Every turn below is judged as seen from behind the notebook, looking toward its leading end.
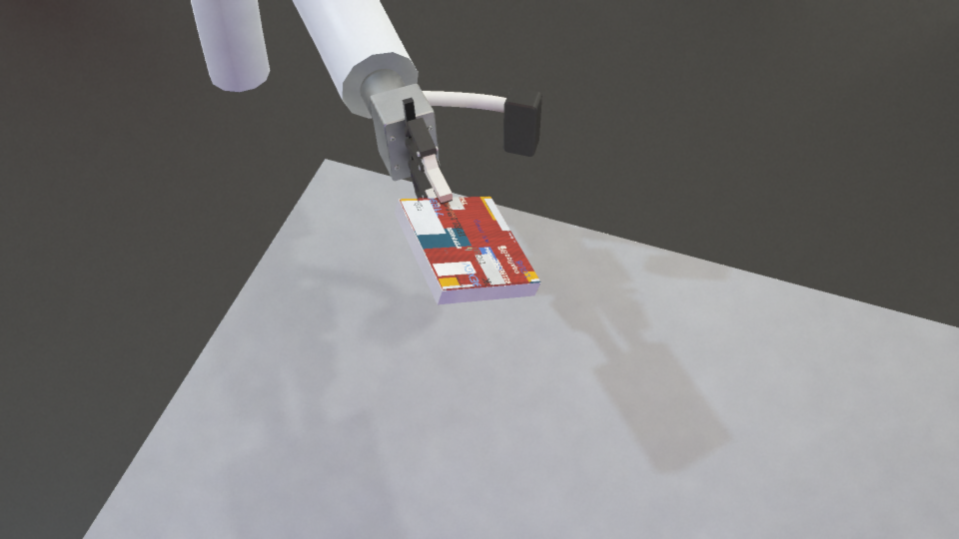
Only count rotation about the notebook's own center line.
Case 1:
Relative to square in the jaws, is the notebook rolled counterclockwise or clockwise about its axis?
Counterclockwise
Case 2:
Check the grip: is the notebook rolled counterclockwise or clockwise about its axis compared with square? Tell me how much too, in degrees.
20 degrees counterclockwise
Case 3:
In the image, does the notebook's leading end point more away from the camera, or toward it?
Toward
